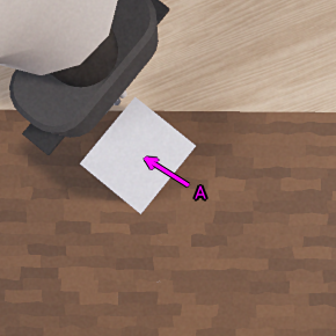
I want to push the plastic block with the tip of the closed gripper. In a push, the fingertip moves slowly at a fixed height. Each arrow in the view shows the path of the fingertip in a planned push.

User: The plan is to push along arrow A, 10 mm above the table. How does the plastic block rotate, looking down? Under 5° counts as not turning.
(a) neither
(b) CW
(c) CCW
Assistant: a

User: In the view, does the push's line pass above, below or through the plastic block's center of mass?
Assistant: Through it

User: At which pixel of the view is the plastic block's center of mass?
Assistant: (141, 155)
